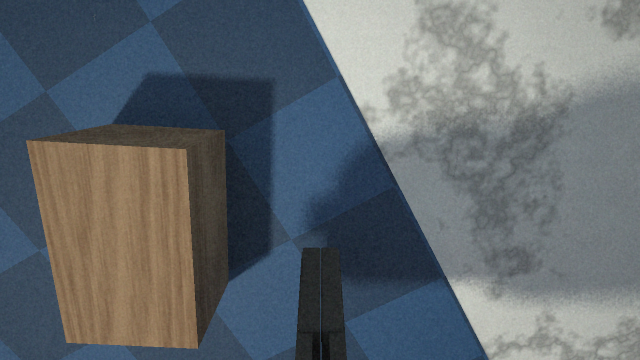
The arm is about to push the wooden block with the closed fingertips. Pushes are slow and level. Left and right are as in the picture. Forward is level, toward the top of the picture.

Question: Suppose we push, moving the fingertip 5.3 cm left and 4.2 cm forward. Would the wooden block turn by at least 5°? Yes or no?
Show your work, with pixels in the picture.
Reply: The push goes from (320, 266) to (170, 162).
In the picture, it goes mostly left.
The center of mass is at (151, 228). Projected to the push's height, it's at (154, 225).
The push's line passes above the center of mass.
Pushing left, above the center of mass, turns it counterclockwise.
Answer: Yes

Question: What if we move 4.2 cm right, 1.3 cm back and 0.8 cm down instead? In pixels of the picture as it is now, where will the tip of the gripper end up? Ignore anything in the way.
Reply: (420, 284)
